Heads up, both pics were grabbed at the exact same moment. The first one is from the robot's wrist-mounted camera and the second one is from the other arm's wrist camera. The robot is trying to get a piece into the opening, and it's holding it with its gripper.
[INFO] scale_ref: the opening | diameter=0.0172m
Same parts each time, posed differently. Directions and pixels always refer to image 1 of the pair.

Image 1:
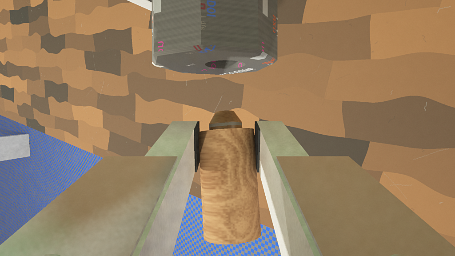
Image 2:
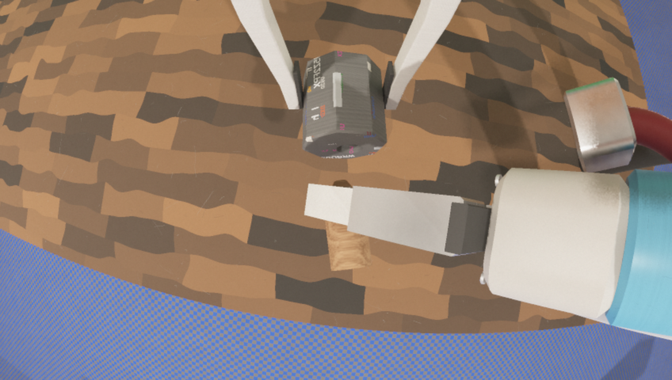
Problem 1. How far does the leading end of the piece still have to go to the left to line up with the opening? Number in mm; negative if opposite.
-0.3
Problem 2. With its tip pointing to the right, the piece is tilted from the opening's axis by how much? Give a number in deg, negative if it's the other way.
-3.4
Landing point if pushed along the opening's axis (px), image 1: [224, 68]
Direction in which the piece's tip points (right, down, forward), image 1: [-0.06, -0.99, 0.08]
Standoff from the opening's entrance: 19.5 mm

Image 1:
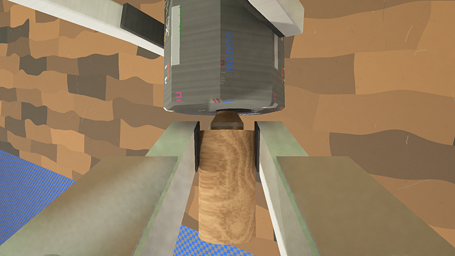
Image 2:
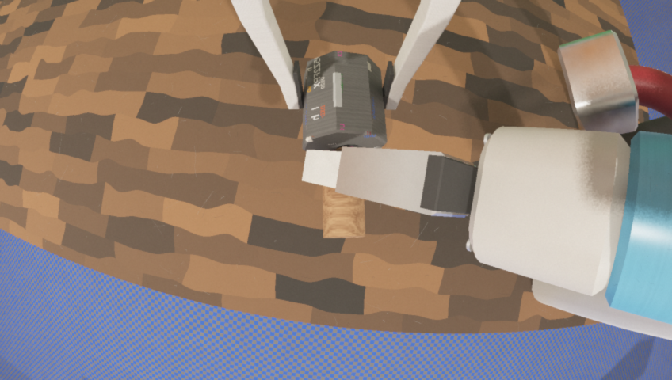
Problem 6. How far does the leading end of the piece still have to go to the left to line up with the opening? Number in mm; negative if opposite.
-3.5
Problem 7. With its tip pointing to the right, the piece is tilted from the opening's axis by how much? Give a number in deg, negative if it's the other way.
0.0
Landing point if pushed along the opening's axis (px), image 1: [227, 111]
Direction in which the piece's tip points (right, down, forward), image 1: [0.00, -1.00, 0.06]
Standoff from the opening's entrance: 0.1 mm
